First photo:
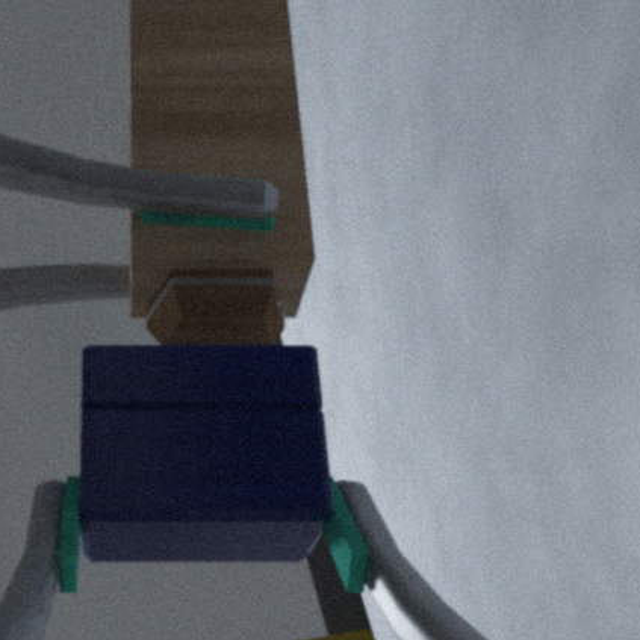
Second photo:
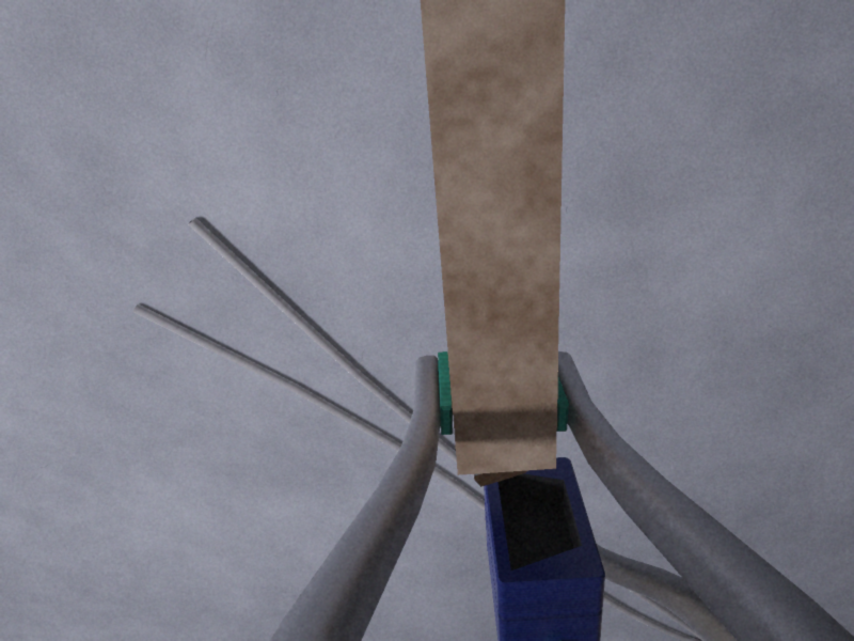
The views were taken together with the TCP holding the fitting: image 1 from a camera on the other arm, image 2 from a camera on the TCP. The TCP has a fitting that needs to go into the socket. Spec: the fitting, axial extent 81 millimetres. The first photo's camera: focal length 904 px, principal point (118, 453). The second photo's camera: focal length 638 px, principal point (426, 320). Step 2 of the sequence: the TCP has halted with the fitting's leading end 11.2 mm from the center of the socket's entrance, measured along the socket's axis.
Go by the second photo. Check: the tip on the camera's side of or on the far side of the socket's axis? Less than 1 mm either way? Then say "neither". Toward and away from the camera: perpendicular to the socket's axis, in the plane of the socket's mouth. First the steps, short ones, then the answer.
The second photo: tip at (499, 452), socket at (537, 513)
The first photo: tip at (220, 332), socket at (194, 377)
Let g be the gap along the axis, d the offset away from the second photo's camera, and s the offset to the right in the second photo
s ≈ -6.9 mm
In the second photo it looks 10.4 mm out along the axis: 0.7 g + 0.72 d + 0.03 s = 10.4
In the first photo it looks 4.0 mm across the axis (right is positive): 1.0 d - 0.02 s = 4.0
Solving: g = 11.2 mm, d = 3.9 mm
Answer: far side
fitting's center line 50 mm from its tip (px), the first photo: (207, 82)
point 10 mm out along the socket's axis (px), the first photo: (192, 315)
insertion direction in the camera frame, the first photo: [0.00, 0.91, -0.41]
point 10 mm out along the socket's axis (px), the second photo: (537, 472)
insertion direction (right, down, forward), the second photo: [0.08, 0.87, 0.48]
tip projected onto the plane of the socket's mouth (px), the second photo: (500, 497)
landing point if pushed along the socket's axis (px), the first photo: (223, 398)

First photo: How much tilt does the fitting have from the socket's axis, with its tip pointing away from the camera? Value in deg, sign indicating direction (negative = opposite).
0

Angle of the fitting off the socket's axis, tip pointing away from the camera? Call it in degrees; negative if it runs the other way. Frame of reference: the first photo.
0

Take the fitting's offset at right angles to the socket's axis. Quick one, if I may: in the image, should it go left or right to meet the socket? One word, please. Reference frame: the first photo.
left

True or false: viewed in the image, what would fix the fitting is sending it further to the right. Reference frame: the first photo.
False
